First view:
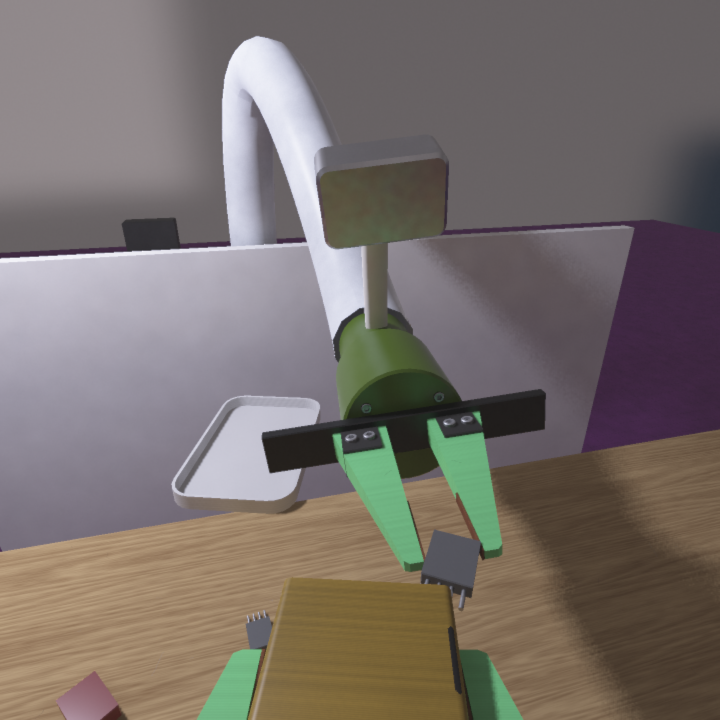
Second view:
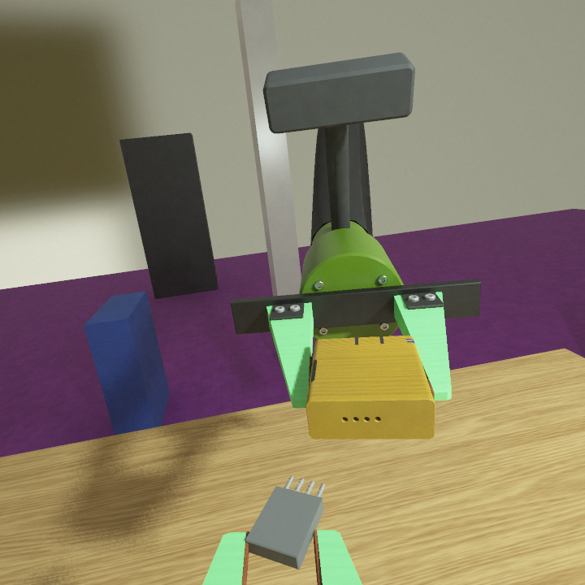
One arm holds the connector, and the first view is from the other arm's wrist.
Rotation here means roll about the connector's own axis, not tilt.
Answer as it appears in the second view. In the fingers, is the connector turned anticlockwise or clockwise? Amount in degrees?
8 deg anticlockwise
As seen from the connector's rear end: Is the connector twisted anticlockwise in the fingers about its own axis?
yes
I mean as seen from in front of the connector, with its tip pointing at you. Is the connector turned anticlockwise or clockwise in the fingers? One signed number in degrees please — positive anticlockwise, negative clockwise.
-8
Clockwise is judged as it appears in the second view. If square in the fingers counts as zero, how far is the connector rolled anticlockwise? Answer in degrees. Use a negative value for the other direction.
+8
